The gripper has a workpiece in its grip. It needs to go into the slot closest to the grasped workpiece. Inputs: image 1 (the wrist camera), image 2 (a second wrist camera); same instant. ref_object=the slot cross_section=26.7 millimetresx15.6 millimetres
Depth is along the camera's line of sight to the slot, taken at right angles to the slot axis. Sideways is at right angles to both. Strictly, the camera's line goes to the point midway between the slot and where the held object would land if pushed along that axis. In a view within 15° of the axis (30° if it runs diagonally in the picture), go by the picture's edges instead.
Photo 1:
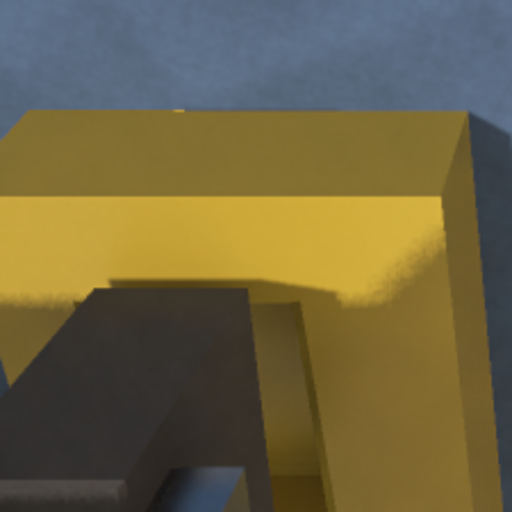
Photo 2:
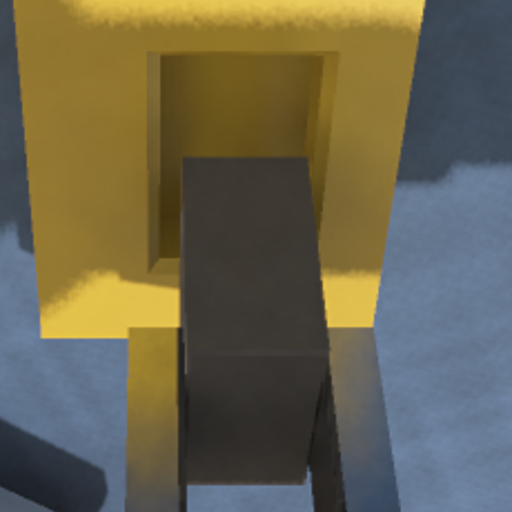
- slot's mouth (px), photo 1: (216, 435)
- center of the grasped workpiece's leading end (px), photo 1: (190, 409)
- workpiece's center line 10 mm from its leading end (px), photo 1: (136, 496)
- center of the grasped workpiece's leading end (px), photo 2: (238, 230)
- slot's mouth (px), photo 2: (237, 171)
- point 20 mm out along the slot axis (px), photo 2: (248, 317)
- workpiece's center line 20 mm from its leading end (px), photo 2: (249, 402)
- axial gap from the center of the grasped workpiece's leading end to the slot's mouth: 2.7 mm
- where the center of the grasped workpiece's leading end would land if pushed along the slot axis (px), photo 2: (237, 213)
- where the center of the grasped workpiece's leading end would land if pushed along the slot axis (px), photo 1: (202, 385)

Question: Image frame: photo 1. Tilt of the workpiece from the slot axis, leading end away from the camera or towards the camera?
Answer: away

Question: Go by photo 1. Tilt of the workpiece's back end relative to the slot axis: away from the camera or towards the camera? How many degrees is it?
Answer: towards, 7 degrees

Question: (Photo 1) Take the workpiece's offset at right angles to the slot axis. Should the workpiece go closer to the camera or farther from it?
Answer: Farther

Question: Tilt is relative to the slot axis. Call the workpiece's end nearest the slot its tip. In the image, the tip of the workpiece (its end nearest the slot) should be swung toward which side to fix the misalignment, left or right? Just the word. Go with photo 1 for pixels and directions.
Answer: left

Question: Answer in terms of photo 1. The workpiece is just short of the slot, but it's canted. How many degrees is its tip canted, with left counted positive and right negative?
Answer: -4°
